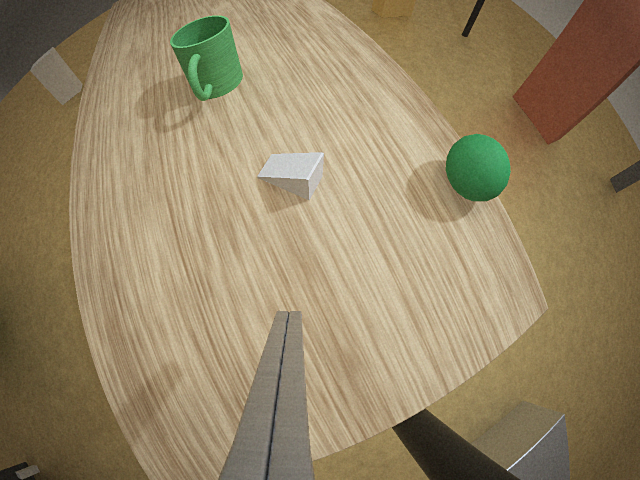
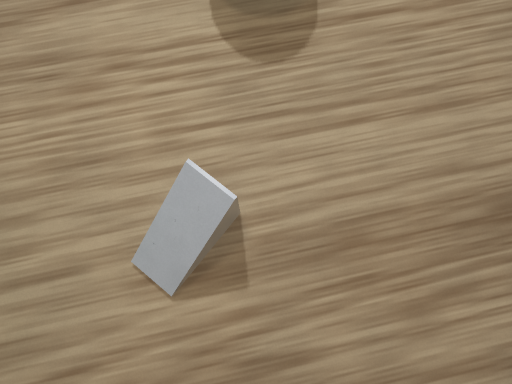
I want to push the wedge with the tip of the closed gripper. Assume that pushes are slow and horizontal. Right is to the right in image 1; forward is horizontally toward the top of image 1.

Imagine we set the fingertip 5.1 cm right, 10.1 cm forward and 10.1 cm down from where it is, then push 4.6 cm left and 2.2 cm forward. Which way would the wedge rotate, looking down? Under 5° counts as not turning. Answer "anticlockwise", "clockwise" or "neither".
neither
